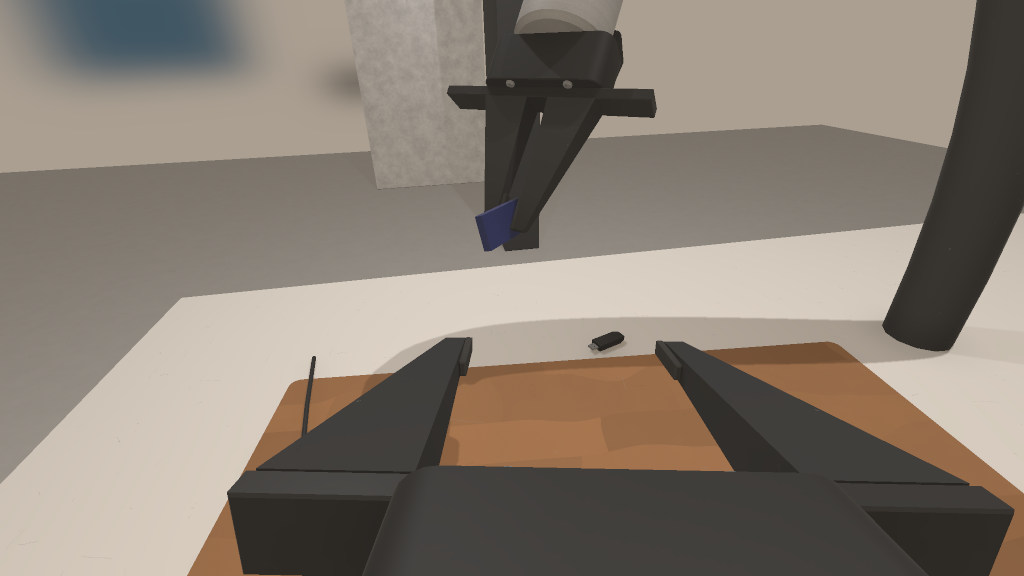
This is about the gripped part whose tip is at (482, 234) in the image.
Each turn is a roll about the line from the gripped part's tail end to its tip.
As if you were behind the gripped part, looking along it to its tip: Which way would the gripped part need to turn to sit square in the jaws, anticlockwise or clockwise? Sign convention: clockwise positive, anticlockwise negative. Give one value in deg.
-16

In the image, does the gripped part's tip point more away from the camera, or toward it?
Toward

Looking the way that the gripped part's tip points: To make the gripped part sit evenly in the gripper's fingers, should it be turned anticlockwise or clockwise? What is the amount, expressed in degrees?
16° anticlockwise

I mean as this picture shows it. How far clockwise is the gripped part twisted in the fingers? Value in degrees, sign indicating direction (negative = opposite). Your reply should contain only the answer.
-16
